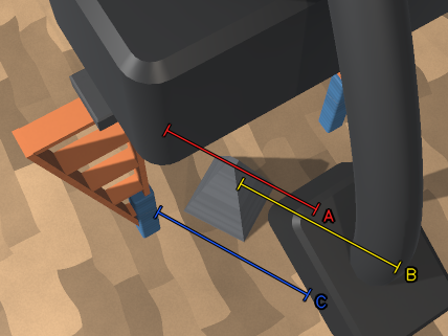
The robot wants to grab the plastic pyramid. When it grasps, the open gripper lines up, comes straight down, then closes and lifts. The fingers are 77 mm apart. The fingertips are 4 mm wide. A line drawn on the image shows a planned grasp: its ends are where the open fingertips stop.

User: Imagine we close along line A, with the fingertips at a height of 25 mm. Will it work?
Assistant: Yes
